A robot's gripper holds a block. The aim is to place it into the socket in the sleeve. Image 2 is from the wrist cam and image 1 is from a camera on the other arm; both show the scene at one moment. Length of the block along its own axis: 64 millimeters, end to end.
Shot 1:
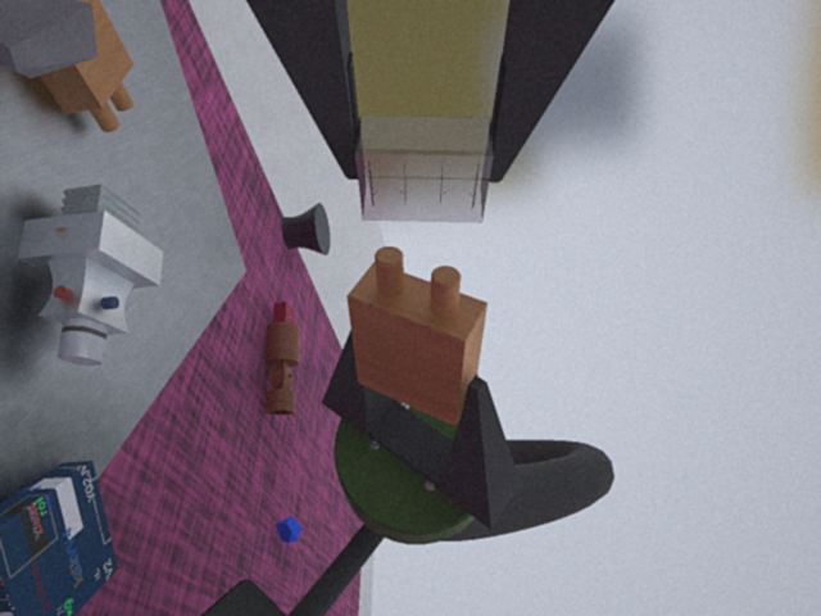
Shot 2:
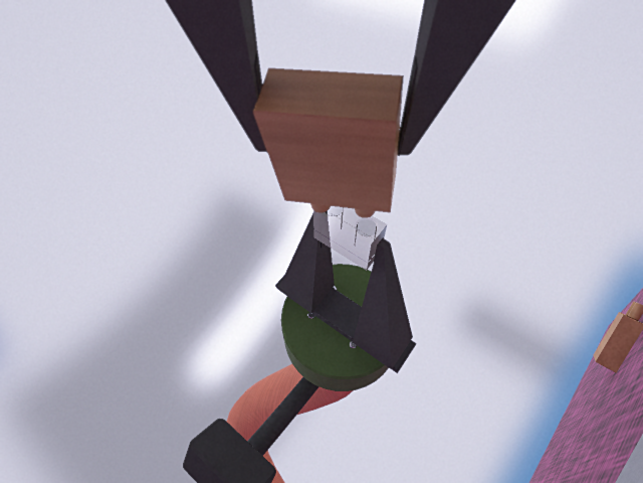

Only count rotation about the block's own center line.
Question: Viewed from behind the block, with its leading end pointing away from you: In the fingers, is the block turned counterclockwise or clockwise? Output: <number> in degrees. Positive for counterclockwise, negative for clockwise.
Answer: -9.1
